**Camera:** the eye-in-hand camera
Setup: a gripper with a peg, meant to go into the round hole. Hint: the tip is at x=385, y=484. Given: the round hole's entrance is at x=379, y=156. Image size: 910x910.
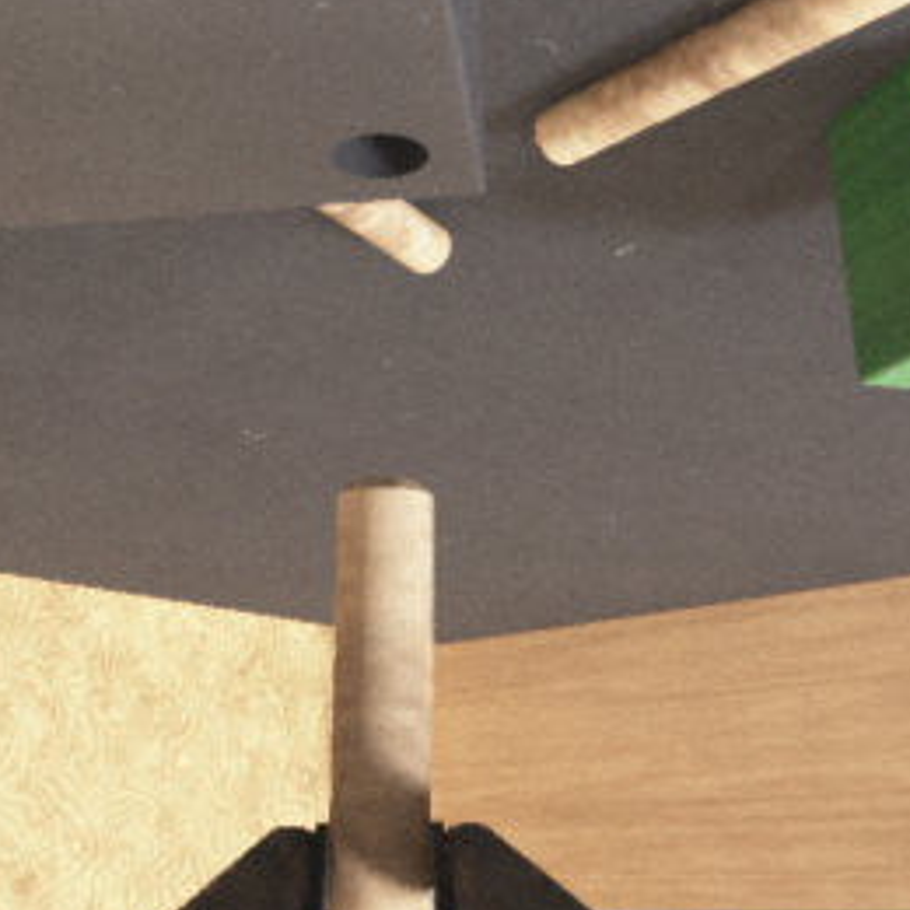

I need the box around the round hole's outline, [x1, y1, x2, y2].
[330, 133, 429, 178]
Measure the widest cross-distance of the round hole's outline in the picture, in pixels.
99 px
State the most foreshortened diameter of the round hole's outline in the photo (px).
45 px
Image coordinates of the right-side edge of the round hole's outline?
x=429, y=156
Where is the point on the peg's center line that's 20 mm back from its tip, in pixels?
x=382, y=677
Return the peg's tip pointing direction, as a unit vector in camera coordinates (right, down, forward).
[0.01, -0.95, 0.31]
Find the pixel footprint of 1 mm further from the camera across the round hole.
4.1
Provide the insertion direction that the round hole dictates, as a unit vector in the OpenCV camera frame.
[-0.02, -0.94, 0.34]
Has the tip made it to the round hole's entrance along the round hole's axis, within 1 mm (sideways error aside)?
No
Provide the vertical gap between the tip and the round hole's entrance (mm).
36.2 mm
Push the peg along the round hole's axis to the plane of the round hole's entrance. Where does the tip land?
x=380, y=174
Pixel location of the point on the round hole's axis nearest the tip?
x=384, y=473
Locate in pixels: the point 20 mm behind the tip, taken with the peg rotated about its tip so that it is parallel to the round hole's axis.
x=388, y=676
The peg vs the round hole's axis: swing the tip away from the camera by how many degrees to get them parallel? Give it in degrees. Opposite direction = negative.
2
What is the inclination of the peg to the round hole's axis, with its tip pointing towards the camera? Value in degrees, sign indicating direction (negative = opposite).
2
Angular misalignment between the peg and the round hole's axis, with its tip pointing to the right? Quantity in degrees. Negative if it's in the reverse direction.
2
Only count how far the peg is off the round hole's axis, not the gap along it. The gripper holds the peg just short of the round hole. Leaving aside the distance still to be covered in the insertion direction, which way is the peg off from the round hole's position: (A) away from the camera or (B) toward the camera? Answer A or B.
A
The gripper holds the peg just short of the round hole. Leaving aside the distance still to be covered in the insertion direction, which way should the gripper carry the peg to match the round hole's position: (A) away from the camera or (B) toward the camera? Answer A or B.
B
